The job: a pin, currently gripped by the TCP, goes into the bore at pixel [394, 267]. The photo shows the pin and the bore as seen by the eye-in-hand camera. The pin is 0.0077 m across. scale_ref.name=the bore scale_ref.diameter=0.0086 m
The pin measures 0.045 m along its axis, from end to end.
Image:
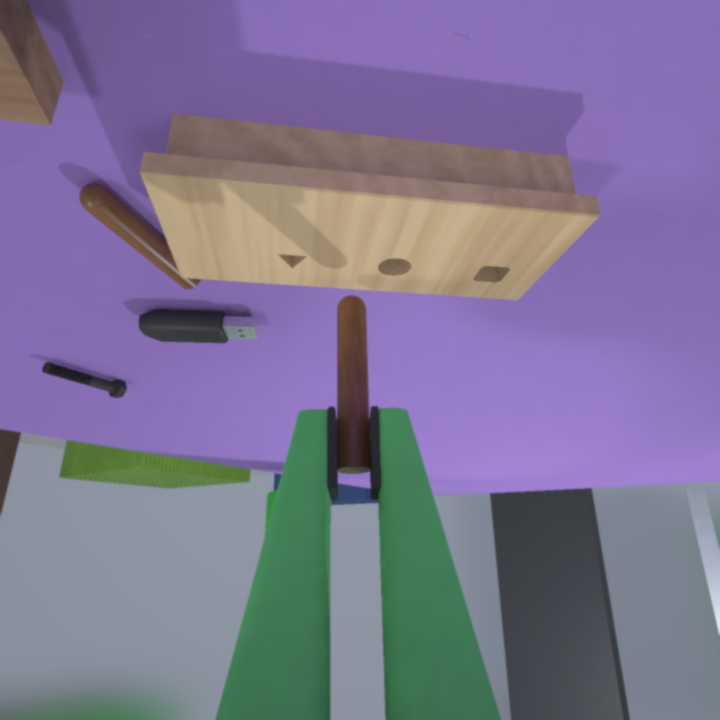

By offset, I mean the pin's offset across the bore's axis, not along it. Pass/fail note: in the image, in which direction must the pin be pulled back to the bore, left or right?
Right
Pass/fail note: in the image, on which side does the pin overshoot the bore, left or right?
Left
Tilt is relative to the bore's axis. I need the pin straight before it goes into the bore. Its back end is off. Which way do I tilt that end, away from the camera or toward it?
Away from the camera.
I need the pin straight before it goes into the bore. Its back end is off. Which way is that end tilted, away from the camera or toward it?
Toward the camera.
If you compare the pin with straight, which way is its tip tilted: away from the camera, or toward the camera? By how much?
Away from the camera, 4 degrees
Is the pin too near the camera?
No
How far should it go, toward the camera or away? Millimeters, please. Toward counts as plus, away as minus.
+4 mm
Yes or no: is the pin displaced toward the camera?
No
